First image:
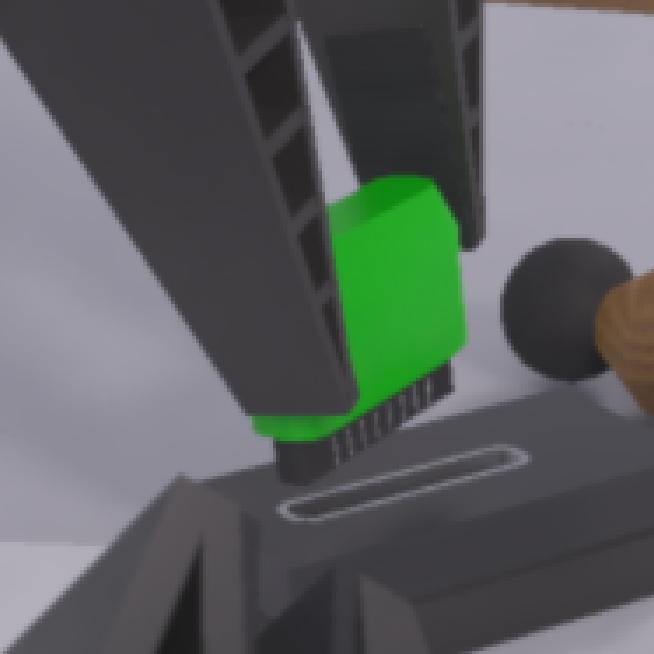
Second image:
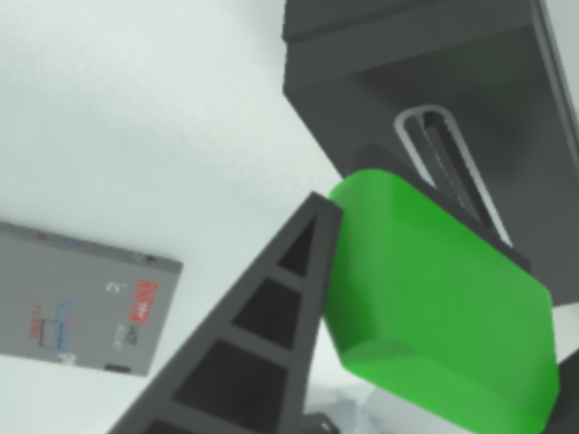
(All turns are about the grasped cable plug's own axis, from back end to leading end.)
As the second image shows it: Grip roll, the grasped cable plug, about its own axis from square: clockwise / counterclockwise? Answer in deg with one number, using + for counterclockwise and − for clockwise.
-12.3
